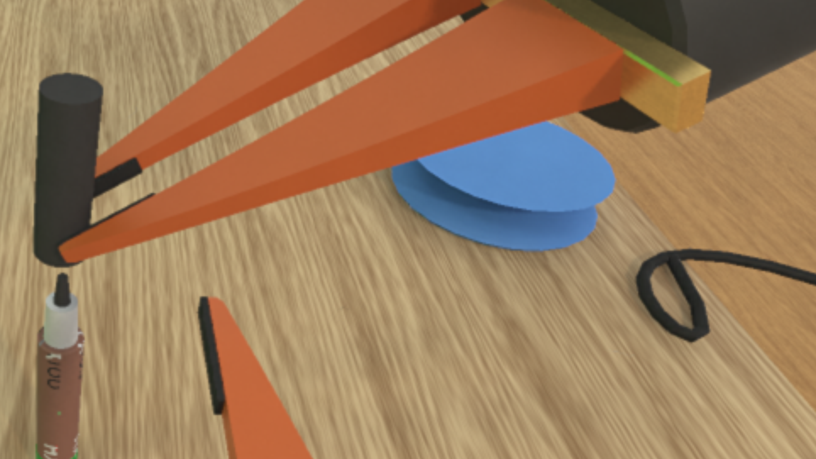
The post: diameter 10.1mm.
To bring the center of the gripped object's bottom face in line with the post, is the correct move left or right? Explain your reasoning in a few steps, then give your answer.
Leading end at [60, 250], post at [62, 276]
Gap along the axis ≈ 13.1 mm
Pushed straight on, it lands at [59, 289]
Its miss has a component of 3.4 px left
Scale that way ≈ 3.68 px/mm
Offset = 3.4 / 3.68 = 0.9 mm
Answer: right
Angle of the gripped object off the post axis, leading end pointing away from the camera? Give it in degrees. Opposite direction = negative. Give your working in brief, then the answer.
If it were straight, the gripped object would be seen about 51° from end-on
It's seen about 52° from end-on
Its back end leans 52 - 51 = 1° farther from the camera, so its leading end points closer to the camera
Answer: -1
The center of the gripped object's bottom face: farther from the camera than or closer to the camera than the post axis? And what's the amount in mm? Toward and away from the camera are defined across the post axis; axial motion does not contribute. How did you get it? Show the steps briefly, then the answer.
Leading end at [60, 250], post at [62, 276]
Gap along the axis ≈ 13.1 mm
Pushed straight on, it lands at [59, 289]
Its miss has a component of 12.6 px closer to the camera
Scale that way ≈ 2.42 px/mm
Offset = 12.6 / 2.42 = 5.2 mm
Answer: 5.2 mm closer
